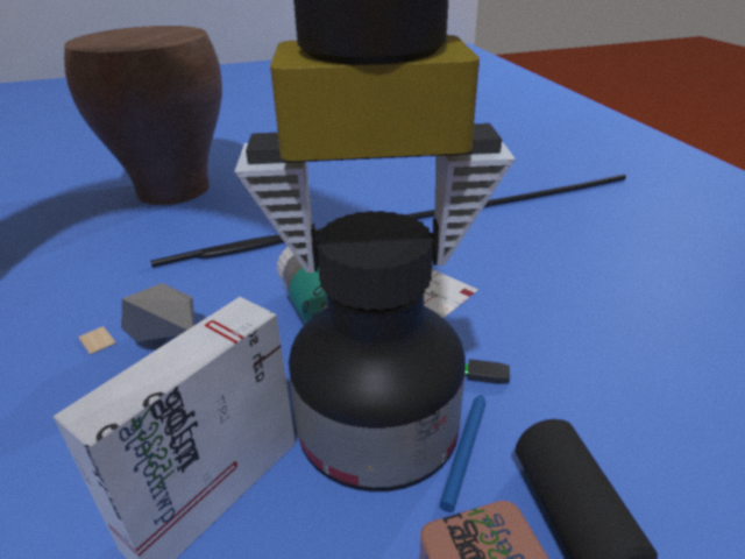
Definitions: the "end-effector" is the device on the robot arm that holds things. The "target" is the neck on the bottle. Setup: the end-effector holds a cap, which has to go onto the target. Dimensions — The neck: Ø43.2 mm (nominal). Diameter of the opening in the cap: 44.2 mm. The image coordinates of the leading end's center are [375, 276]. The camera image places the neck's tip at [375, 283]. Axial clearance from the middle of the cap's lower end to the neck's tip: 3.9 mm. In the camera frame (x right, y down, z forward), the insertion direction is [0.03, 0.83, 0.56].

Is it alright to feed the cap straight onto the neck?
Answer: Yes. It's lined up and straight, so guide it straight on.
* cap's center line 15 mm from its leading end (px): [374, 246]
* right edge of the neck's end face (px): [422, 282]
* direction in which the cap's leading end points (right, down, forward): [0.03, 0.83, 0.55]
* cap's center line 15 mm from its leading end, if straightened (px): [374, 246]
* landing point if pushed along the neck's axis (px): [375, 283]
